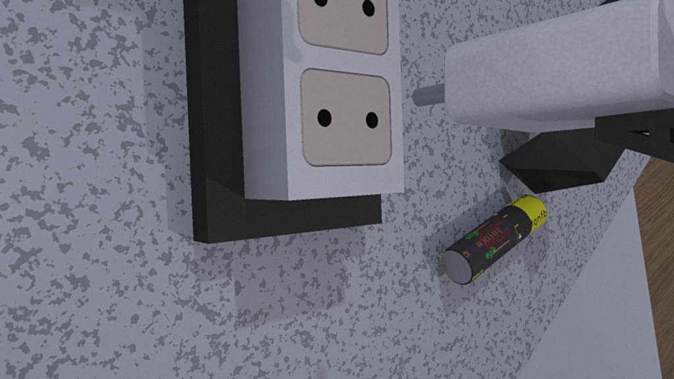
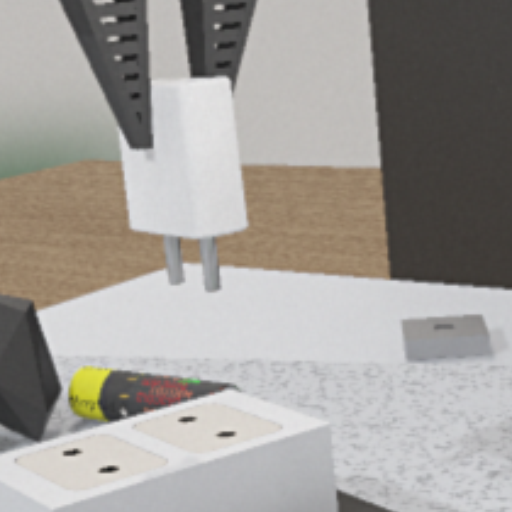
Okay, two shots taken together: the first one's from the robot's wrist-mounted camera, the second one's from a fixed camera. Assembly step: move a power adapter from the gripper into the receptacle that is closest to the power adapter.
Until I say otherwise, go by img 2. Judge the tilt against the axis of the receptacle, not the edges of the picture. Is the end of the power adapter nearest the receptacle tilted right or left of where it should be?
right

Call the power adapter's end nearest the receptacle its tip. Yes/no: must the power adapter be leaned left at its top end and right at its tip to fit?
no

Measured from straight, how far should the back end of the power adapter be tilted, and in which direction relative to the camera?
2°, toward the camera

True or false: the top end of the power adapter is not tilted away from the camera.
False

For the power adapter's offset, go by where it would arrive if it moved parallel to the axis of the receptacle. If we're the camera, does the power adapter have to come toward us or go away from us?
away from us

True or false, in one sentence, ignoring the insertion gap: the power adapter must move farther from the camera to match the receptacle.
True, it must move farther from the camera.

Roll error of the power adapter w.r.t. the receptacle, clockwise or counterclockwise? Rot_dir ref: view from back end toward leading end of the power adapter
Clockwise
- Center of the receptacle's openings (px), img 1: (349, 119)
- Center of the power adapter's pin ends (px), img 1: (441, 101)
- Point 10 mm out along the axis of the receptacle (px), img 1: (370, 115)
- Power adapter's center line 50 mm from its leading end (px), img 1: (666, 64)
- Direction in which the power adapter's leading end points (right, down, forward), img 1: [-0.65, 0.01, 0.76]
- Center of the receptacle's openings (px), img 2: (206, 426)
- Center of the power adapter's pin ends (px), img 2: (194, 287)
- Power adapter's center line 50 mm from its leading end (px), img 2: (171, 99)
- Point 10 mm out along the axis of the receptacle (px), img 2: (203, 389)
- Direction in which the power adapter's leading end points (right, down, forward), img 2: [0.12, 0.99, 0.03]
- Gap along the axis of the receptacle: 38 mm
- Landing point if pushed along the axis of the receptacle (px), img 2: (207, 428)
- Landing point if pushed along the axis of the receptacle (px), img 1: (346, 117)
